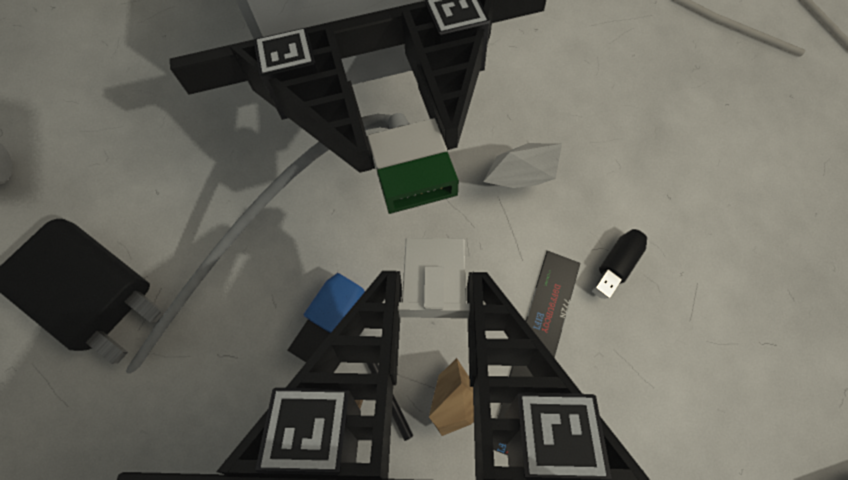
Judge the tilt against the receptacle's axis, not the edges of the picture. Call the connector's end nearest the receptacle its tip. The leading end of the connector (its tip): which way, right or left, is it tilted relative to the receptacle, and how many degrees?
Right, 15.8°
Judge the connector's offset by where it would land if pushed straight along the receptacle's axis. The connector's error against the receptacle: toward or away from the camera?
Away
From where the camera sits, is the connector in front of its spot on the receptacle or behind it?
behind
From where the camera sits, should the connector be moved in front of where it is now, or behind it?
in front
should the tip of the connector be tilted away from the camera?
no
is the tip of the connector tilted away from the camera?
yes
